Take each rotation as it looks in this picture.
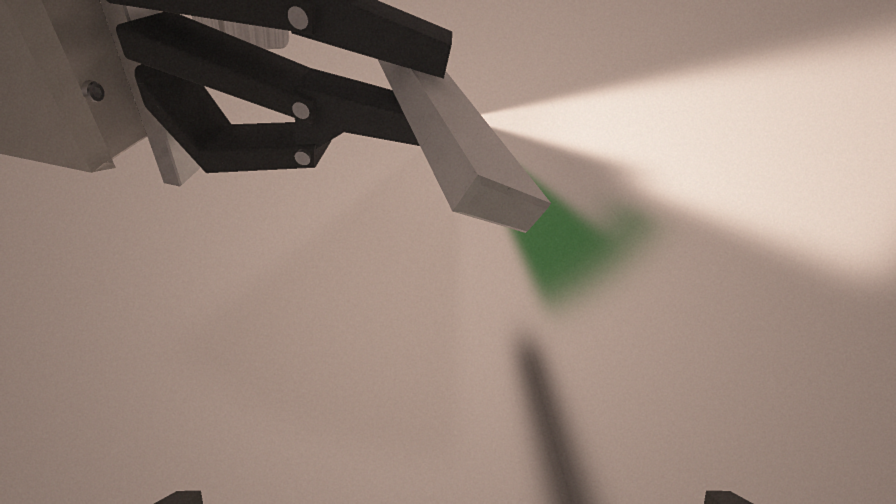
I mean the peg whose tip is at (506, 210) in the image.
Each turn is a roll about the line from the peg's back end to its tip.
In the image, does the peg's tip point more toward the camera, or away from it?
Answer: Toward
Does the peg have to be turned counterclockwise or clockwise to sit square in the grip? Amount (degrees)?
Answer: Counterclockwise, 17°
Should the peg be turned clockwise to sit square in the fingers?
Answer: No
